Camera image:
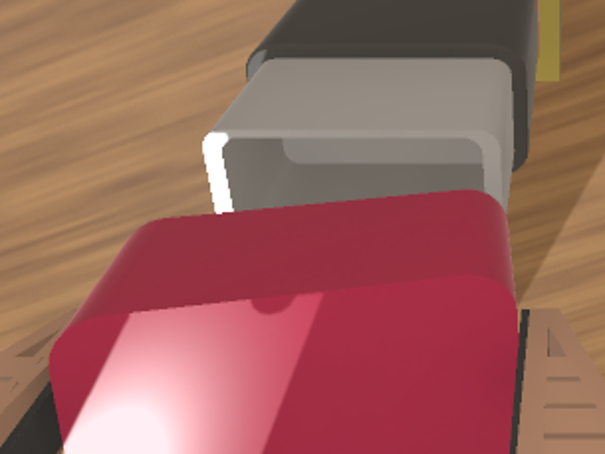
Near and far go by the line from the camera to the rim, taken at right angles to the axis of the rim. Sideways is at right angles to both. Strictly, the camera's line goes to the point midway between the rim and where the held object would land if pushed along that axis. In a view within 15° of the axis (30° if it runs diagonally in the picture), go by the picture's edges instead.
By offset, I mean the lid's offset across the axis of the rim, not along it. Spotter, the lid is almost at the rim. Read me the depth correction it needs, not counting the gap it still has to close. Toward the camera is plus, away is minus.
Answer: +5.0 mm
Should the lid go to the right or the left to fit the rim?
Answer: It should go to the left.
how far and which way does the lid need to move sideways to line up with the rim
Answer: 1.7 mm left
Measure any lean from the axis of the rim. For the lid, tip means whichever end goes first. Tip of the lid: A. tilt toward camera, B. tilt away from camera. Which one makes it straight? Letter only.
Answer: A
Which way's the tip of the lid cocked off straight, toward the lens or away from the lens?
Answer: Away
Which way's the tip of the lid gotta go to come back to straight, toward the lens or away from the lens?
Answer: Toward
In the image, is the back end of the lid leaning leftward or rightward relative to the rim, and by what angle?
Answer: Rightward, 5.3°
